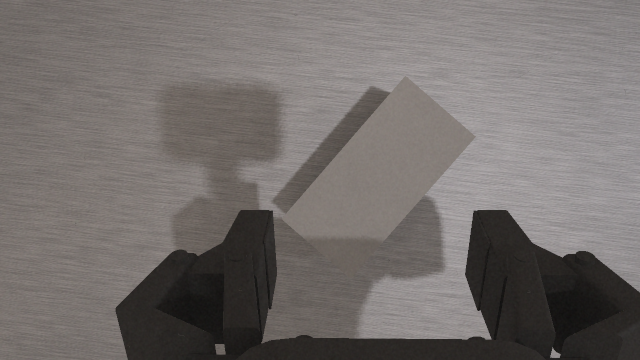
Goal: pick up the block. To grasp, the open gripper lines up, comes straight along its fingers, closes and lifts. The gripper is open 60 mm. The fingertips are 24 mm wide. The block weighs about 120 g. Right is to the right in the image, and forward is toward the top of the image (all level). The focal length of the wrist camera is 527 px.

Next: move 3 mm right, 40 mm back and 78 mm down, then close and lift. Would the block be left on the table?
Yes.
